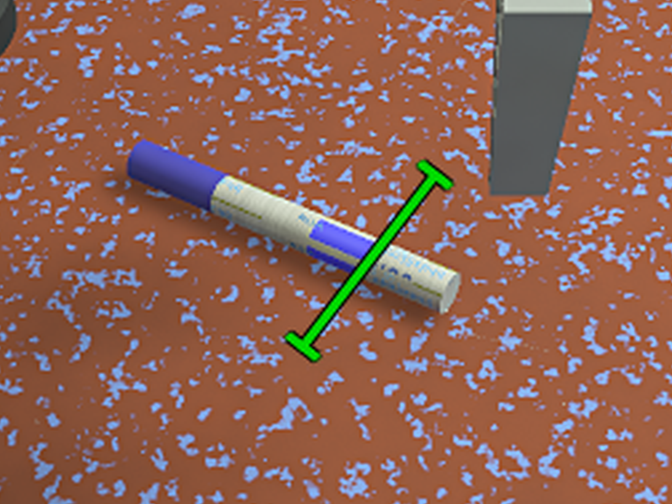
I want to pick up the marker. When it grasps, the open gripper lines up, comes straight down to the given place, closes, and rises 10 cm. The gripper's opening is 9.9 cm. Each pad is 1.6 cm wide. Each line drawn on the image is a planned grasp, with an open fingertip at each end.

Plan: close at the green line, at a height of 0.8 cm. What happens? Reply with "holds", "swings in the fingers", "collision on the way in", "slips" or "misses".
holds
